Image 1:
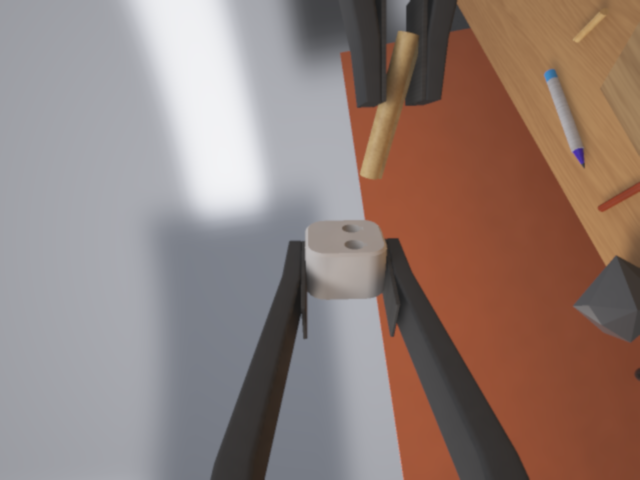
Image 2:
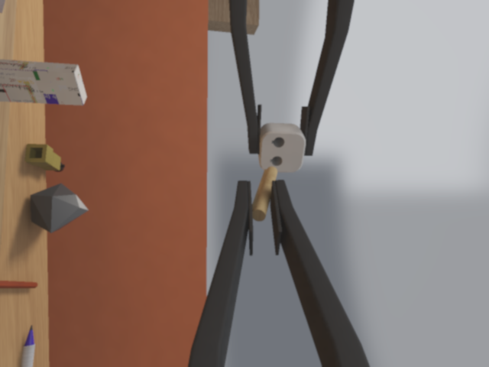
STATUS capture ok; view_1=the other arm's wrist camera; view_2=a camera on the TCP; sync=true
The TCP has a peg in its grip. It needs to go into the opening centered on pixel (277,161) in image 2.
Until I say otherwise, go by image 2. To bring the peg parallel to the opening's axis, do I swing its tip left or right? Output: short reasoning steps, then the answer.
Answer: Tip at (271, 171)
30 mm back along its center line: (264, 195)
If it were straight, that would be at (277, 195)
The difference has a component of 12.1 px left
At about 1.8 px/mm, that's 12.1 / 1.8 = 6.7 mm
Its tail end leans asin(6.7 / 30) = 13° that way, so its tip points right
Answer: Left
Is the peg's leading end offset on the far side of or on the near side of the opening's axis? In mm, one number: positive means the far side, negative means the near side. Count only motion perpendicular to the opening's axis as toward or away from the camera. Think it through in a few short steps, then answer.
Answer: Image 2: tip at (271, 171), opening at (277, 161)
Image 1: tip at (369, 176), opening at (351, 228)
Let g be the gap along the axis, d the offset away from image 2's camera, and s the offset to the right in image 2
s ≈ -5.0 mm
In image 2 it looks 5.6 mm out along the axis: 0.43 g + 0.9 d + 0.02 s = 5.6
In image 1 it looks 20.2 mm out along the axis: 0.9 g + 0.4 d - 0.17 s = 20.2
Solving: g = 23.7 mm, d = -5.0 mm
Answer: -5.0
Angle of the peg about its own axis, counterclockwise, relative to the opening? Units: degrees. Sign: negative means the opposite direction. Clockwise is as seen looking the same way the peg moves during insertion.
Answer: -2
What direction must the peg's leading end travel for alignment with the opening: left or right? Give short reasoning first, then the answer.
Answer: Tip at (271, 171), opening at (277, 161)
Gap along the axis ≈ 23.8 mm
Pushed straight in, it lands at (268, 156)
Its miss has a component of 7.0 px left
Scale that way ≈ 1.41 px/mm
Offset = 7.0 / 1.41 = 5.0 mm
Answer: Right
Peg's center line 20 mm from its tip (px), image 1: (383, 123)
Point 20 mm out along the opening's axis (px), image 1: (351, 182)
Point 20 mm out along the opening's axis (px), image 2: (280, 173)
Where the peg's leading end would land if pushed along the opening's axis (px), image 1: (366, 231)
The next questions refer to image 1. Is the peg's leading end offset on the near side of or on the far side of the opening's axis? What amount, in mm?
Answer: 2.5 mm to the near side
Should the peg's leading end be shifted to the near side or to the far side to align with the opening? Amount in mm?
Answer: 2.5 mm to the far side
